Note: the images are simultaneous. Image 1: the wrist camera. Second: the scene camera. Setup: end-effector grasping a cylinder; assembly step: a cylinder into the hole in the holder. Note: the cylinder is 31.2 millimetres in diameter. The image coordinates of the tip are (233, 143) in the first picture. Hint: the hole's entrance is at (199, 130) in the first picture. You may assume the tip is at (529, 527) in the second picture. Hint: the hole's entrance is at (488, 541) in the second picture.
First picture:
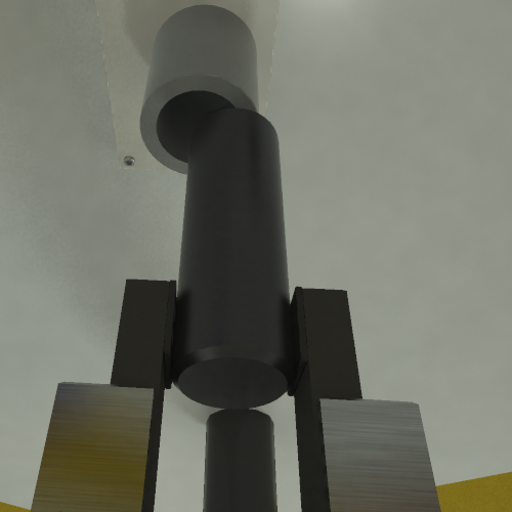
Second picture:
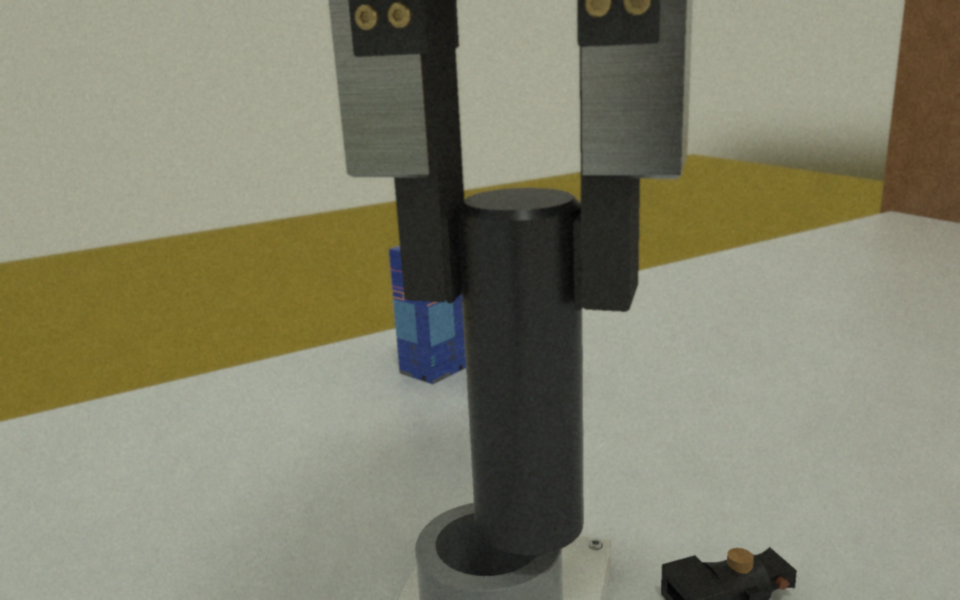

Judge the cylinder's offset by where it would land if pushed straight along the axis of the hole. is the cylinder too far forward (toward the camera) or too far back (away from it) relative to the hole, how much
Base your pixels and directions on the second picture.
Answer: too far forward, 3.5 mm
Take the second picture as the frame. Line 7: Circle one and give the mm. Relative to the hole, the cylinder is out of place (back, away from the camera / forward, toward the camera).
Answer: Forward, toward the camera, 3.5 mm
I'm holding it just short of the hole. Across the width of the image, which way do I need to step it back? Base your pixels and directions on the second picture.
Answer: To the left.
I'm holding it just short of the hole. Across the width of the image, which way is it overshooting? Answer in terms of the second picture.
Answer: To the right.
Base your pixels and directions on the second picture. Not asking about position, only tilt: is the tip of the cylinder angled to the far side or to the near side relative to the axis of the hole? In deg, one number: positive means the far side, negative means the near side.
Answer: 0
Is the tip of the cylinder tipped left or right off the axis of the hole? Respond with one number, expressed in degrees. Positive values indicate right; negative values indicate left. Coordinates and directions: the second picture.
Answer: 0
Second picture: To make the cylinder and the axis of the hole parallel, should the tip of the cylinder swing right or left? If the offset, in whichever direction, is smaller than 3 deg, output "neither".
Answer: neither
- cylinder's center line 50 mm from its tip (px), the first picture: (233, 248)
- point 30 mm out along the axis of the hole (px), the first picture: (195, 185)
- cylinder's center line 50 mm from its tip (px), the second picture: (524, 367)
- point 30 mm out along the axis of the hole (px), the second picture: (483, 451)
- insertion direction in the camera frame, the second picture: [0.05, 0.95, 0.32]
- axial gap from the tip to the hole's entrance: 7.1 mm
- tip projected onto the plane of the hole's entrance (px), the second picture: (529, 547)
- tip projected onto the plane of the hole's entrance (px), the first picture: (233, 131)
